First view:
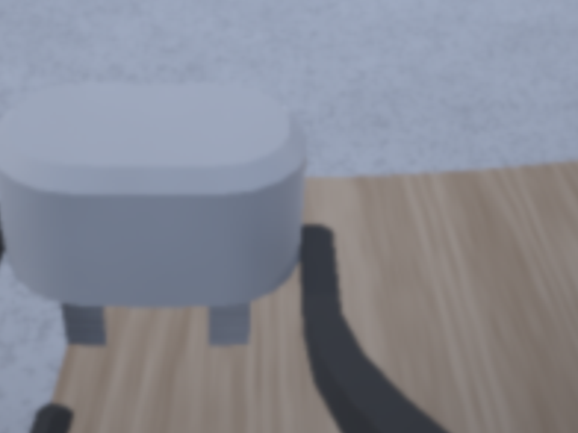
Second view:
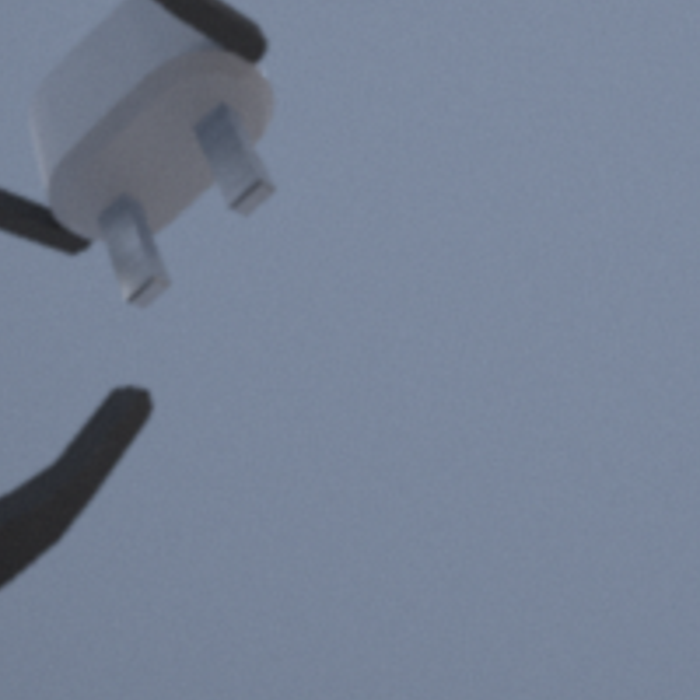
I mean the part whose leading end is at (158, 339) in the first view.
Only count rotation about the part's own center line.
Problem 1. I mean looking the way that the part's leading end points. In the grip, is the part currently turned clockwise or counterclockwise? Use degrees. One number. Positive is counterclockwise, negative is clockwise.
6
